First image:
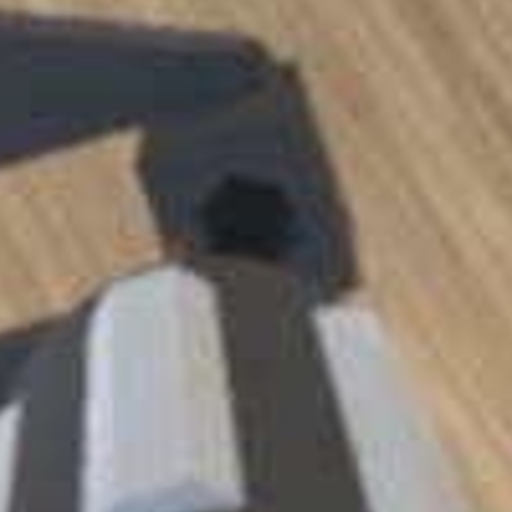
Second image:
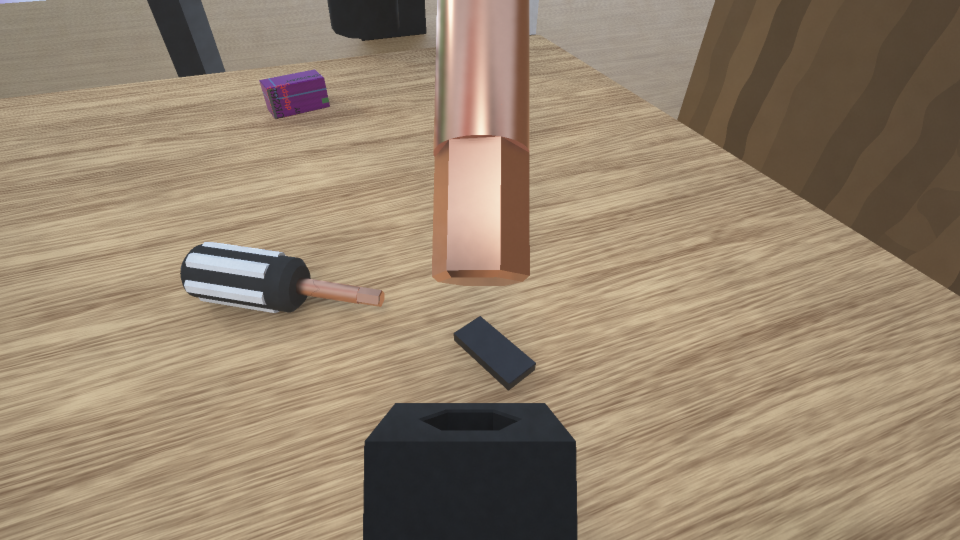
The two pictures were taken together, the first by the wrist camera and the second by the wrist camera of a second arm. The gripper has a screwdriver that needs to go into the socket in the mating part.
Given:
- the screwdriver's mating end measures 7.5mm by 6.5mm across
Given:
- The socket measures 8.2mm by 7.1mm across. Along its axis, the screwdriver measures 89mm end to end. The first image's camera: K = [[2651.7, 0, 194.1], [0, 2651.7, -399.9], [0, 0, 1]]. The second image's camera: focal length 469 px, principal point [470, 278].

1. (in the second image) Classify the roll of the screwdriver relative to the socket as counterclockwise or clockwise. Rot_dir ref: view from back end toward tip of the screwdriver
Clockwise

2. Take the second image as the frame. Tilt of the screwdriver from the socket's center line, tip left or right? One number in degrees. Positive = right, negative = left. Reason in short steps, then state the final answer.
Tip at [479, 282]
20 mm back along its center line: [482, 36]
If it were straight, that would be at [479, 27]
The difference has a component of 3.4 px right
At about 12.54 px/mm, that's 3.4 / 12.54 = 0.3 mm
Its back end leans asin(0.3 / 20) = 1° that way, so its tip points left
So: -1

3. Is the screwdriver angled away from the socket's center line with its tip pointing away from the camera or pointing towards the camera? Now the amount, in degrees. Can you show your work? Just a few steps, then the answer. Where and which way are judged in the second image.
If it were straight, the screwdriver would be seen about 93° from end-on
It's seen about 97° from end-on
Its back end leans 97 - 93 = 4° away from the camera, so its tip points towards the camera
So: Towards, 4°

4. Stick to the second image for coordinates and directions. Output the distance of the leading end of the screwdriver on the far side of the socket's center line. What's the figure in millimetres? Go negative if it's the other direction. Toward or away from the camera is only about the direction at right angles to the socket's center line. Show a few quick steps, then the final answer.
The second image: tip at [479, 282], socket at [470, 418]
The first image: tip at [190, 292], socket at [247, 227]
Let g be the gap along the axis, d the offset away from the second image's camera, and s the offset to the right in the second image
s ≈ 0.8 mm
In the second image it looks 9.9 mm out along the axis: 0.98 g + 0.22 d = 9.9
In the first image it looks -3.9 mm across the axis (right is positive): 0.94 d + 0.35 s = -3.9
Solving: g = 11.1 mm, d = -4.4 mm
So: -4.4
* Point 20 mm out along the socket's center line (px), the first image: [244, 294]
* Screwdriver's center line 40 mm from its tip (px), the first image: [210, 467]
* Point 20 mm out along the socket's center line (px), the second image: [470, 183]
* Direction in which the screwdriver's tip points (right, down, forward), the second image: [-0.01, 0.99, -0.12]
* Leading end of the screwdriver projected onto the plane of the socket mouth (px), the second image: [480, 432]
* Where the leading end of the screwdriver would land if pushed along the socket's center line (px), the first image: [195, 255]

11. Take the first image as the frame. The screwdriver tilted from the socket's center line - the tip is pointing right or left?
Left
